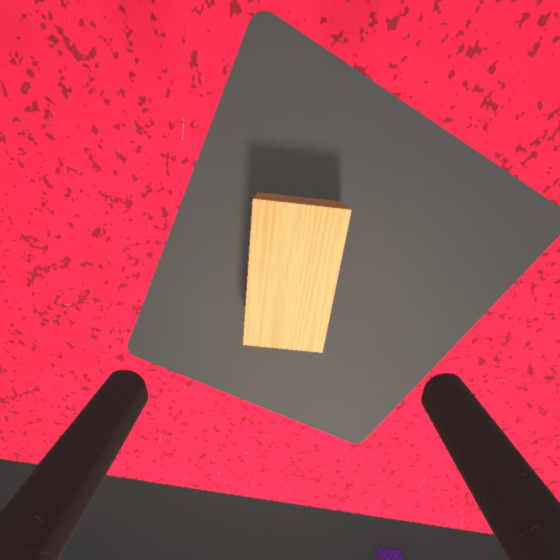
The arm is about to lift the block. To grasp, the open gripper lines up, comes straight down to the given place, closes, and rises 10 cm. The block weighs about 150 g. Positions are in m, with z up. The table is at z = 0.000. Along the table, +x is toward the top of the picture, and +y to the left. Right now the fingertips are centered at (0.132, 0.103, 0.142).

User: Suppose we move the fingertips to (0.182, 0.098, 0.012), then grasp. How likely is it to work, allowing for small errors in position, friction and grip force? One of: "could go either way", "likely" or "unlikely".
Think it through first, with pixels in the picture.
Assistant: Open fingertips: (225, 190) and (358, 190)
Their height above the table: 0.012 m
Way in: clear.
The fingers overlap it by 0.025 m from their tips.
They meet a corner or a slope.
That's too steep for friction to hold.
Answer: unlikely

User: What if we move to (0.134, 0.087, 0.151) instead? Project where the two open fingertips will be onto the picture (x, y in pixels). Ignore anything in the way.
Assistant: (186, 402) and (489, 405)

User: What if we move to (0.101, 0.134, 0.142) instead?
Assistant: (83, 447) and (322, 451)
